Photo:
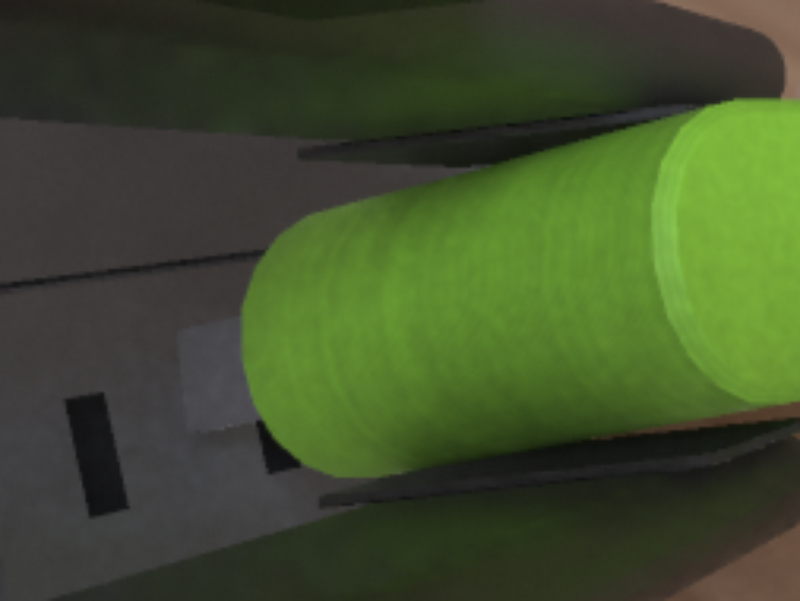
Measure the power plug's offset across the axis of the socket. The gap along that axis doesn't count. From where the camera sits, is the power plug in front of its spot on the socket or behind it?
behind

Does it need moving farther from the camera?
No.

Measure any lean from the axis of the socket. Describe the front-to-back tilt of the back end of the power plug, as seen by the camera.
Leaning toward the camera

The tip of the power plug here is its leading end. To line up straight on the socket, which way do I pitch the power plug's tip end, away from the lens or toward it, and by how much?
Toward the lens, 3°

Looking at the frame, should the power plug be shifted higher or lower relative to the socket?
Lower

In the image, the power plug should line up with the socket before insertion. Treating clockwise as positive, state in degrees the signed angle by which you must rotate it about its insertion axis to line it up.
-3°

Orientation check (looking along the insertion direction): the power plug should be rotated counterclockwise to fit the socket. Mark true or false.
True

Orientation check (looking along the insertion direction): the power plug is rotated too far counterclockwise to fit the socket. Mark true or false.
False

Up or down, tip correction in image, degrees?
Down 5°

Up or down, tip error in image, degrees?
Up 5°
